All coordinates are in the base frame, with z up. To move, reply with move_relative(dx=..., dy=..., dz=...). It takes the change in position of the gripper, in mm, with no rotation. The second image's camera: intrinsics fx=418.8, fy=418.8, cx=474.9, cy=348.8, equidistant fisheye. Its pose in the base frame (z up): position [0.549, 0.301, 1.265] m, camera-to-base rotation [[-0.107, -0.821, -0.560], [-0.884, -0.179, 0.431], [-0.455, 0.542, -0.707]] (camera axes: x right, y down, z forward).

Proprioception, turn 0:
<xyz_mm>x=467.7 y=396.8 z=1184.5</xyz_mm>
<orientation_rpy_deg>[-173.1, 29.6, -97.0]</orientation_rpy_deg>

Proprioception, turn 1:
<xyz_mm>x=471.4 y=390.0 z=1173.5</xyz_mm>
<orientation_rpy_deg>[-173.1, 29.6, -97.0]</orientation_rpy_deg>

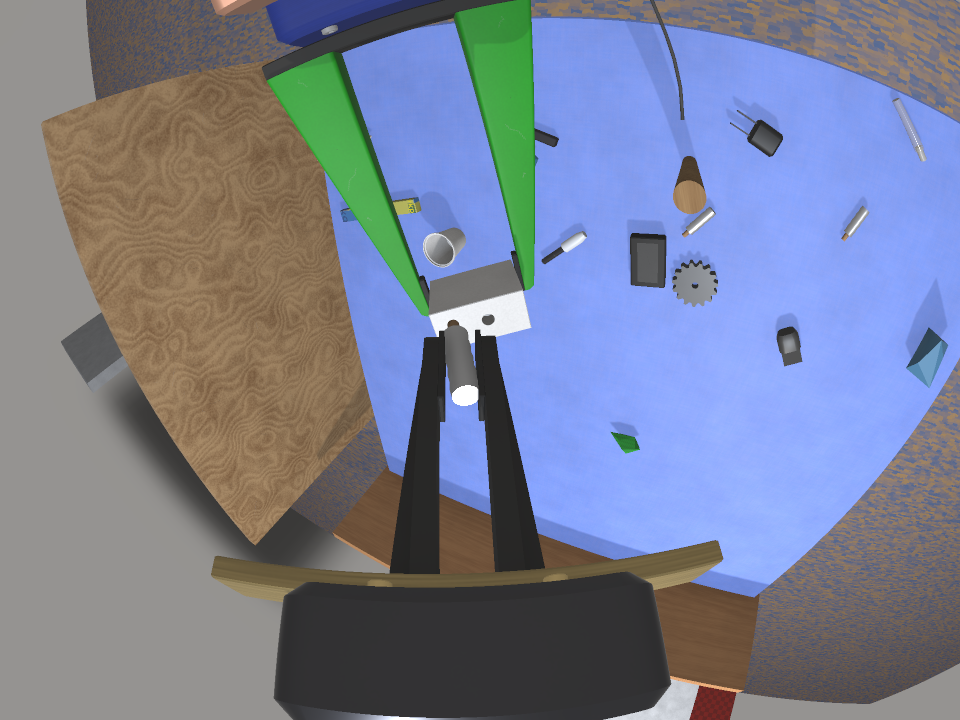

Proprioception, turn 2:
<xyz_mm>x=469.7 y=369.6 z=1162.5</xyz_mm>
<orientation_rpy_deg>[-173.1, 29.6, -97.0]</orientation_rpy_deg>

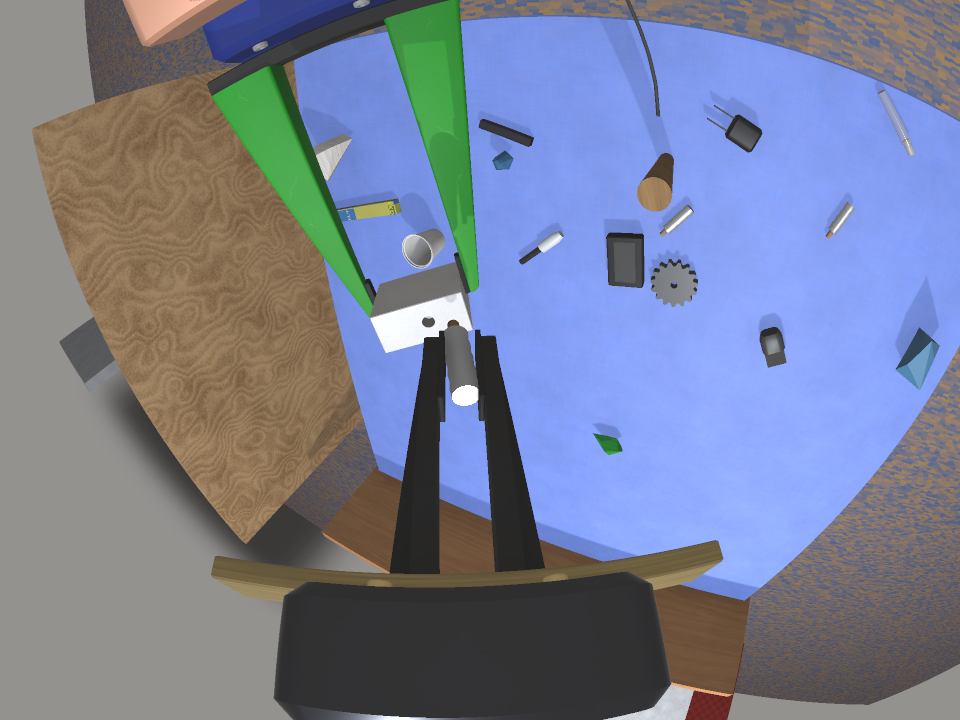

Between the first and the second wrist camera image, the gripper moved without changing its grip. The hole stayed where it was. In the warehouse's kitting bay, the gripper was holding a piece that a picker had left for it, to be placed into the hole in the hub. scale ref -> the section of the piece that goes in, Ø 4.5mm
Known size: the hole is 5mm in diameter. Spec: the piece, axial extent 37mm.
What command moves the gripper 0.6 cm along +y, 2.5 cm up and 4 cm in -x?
move_relative(dx=-40.0, dy=6.0, dz=25.0)
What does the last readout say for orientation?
[-173.1, 29.6, -97.0]
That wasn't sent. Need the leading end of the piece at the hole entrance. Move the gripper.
move_relative(dx=-1.5, dy=11.8, dz=-0.8)
